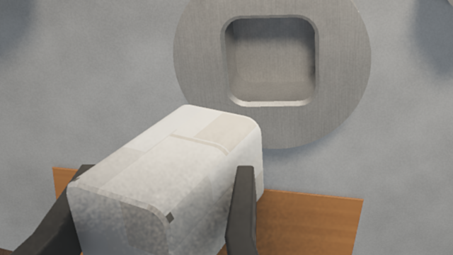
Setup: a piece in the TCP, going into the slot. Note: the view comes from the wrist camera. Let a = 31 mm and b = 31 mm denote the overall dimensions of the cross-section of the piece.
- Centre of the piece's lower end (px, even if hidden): (221, 150)
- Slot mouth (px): (270, 62)
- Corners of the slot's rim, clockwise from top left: (222, 19), (315, 17), (315, 102), (230, 103)
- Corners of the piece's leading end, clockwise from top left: (180, 103), (259, 120), (263, 197), (189, 177)
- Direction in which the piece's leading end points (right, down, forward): [0.38, -0.38, 0.85]
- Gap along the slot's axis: 36 mm
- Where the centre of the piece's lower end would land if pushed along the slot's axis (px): (238, 103)
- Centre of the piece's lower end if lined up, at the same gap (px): (262, 102)
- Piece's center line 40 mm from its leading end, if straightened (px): (192, 238)
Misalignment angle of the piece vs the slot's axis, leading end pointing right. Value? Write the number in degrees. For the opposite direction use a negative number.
20
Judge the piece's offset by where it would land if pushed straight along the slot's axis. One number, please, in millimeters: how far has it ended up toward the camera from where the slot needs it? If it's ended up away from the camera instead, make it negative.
-21 mm
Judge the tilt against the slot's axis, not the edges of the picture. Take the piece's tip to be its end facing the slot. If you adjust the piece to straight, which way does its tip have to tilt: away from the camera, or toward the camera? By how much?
Away from the camera, 7 degrees
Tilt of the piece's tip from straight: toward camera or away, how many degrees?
Toward, 7°
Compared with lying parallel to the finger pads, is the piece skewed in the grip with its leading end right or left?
Right
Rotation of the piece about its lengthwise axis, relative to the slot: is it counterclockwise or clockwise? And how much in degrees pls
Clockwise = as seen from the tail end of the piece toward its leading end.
Clockwise, 1°
